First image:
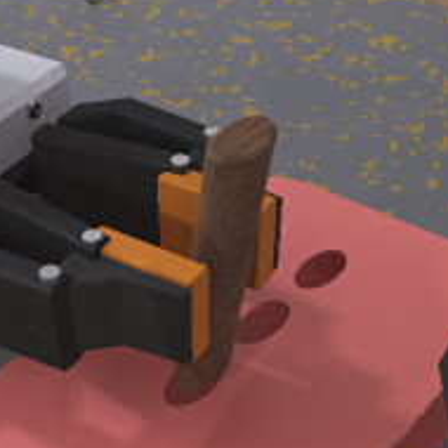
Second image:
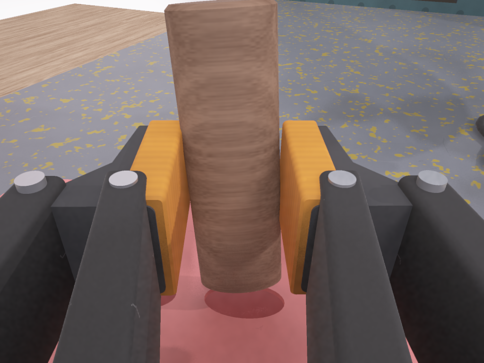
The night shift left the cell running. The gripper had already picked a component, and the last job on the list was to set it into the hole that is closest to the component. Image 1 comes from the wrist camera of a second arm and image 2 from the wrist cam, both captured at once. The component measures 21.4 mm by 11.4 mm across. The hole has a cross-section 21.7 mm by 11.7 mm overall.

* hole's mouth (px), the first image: (194, 380)
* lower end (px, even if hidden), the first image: (203, 368)
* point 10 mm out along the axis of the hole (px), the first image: (194, 353)
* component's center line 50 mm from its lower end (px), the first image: (230, 208)
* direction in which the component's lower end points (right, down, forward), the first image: [-0.07, 0.68, 0.73]
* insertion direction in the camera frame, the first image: [0.06, 0.68, 0.73]
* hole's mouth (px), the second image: (244, 300)
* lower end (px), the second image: (241, 280)
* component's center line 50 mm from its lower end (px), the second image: (227, 95)
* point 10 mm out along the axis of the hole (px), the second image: (244, 274)
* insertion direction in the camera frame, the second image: [-0.01, 0.83, 0.56]
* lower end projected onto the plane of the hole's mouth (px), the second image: (241, 293)
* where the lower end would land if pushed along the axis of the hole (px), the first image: (203, 382)
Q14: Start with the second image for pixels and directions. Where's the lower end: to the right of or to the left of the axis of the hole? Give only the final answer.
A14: left
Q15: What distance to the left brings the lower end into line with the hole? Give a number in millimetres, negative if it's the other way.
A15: -0.8
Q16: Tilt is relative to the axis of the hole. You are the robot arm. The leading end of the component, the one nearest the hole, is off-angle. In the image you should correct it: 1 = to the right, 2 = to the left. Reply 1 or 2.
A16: 2
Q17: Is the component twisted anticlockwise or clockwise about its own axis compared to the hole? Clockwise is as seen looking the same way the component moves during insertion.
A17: anticlockwise
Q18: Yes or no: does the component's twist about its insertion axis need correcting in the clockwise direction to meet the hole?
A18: Yes
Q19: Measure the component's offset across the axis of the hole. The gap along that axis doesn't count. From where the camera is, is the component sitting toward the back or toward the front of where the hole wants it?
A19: back
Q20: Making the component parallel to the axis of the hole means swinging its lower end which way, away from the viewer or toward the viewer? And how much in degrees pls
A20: away, 6°
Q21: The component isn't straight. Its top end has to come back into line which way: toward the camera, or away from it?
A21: toward
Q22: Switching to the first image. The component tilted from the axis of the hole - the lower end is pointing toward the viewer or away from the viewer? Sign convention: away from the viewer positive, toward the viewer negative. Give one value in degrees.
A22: 0
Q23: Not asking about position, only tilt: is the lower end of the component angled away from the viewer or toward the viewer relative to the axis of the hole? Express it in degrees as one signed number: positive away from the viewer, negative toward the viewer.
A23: 0
